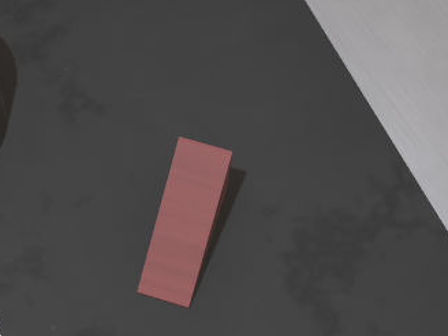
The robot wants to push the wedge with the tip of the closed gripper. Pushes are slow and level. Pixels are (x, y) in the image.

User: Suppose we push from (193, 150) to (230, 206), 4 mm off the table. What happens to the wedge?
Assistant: It slides, and turns clockwise by about 30° (seen from above).
